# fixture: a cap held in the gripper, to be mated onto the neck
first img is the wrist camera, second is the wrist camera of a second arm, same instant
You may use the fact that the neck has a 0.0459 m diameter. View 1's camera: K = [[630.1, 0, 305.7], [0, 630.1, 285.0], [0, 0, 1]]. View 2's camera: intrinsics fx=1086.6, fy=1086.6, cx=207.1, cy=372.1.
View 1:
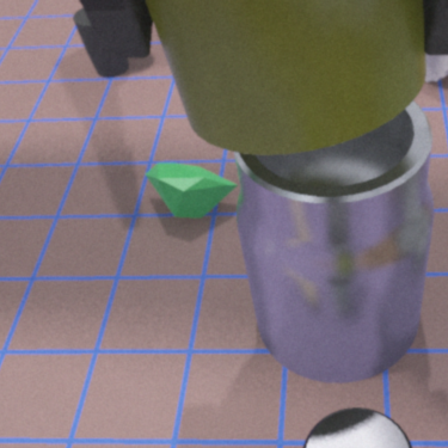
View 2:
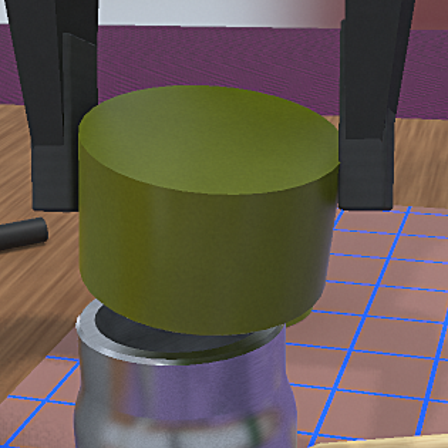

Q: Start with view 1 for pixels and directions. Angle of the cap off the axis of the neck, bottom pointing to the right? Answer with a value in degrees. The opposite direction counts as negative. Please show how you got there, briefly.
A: Bottom at x=304, y=86
10 mm back along its center line: x=295, y=41
If it were straight, that would be at x=301, y=43
The difference has a component of 6.0 px to the left
At about 4.87 px/mm, that's 6.0 / 4.87 = 1.2 mm
Its back end leans asin(1.2 / 10) = 7° that way, so its bottom points to the right
So: 7

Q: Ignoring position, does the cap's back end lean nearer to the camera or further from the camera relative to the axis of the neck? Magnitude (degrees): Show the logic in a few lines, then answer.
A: If it were straight, the cap would be seen about 56° from end-on
It's seen about 63° from end-on
Its back end leans 63 - 56 = 7° further from the camera, so its bottom points nearer to the camera
So: Further, 7°
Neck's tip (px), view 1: x=331, y=130
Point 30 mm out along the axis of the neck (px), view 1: x=327, y=3
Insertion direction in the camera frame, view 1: [0.06, 0.62, 0.78]
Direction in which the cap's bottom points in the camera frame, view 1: [0.18, 0.70, 0.69]
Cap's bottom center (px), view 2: x=203, y=268
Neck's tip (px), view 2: x=180, y=314
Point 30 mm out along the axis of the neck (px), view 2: x=174, y=181
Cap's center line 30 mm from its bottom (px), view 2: x=212, y=135
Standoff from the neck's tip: 11.6 mm
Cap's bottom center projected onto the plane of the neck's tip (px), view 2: x=204, y=317
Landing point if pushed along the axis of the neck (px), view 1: x=307, y=130
